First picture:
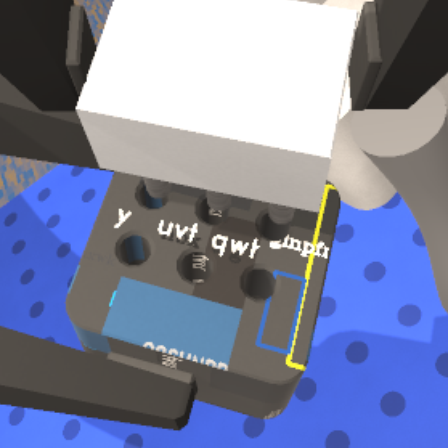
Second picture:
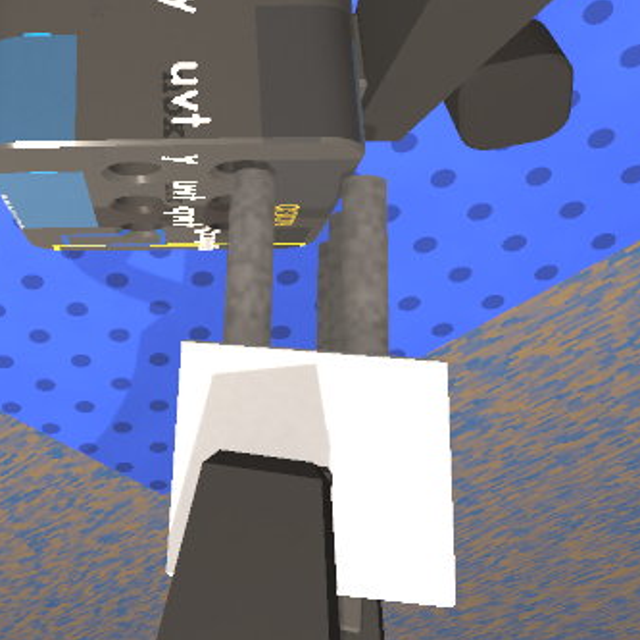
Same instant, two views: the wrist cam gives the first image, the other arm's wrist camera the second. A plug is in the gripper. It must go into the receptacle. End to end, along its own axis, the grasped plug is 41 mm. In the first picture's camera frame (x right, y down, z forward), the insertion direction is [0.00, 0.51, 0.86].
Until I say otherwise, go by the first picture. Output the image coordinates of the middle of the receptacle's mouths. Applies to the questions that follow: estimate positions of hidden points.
(205, 236)
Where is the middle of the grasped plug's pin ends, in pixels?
(226, 171)
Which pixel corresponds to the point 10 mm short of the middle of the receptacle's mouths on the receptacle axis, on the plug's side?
(206, 213)
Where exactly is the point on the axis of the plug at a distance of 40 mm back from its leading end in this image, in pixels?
(220, 61)
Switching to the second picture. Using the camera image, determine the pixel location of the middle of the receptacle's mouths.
(187, 204)
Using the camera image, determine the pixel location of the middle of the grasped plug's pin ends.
(298, 214)
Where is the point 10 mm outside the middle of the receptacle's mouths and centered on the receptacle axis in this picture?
(188, 283)
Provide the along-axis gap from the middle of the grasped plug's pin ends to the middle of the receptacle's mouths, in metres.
0.0014 m
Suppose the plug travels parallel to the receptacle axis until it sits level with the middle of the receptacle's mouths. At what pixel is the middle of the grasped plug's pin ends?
(298, 203)
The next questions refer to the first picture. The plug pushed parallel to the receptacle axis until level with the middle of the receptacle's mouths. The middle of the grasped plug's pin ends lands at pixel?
(226, 175)
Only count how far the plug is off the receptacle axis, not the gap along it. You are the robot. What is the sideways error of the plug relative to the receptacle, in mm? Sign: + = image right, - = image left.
+3.2 mm
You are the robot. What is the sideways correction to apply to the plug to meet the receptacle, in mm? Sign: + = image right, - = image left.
-3.2 mm
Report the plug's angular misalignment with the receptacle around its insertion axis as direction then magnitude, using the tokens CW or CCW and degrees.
CCW 2
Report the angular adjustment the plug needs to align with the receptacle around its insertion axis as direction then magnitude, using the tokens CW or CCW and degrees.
CW 2
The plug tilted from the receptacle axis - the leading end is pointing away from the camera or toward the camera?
Away
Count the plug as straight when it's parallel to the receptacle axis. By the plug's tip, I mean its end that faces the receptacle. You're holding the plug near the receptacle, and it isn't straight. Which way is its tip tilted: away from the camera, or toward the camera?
away
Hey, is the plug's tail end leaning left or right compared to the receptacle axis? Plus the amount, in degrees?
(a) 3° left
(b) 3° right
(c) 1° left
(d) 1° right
a
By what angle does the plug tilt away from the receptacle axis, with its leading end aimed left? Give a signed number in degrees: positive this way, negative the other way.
-3
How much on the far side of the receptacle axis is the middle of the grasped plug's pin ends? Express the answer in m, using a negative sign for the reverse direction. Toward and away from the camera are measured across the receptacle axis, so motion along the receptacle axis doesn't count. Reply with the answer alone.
0.0133
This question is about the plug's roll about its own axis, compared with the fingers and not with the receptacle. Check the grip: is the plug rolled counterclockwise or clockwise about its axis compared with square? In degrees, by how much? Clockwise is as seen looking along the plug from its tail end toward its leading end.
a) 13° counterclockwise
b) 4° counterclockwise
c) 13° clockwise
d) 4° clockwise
c
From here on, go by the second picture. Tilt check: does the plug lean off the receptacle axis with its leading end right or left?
Right
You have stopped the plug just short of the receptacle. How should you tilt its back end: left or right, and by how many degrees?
Right, 5°
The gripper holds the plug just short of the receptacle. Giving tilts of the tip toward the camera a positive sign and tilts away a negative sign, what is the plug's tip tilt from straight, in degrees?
-3°
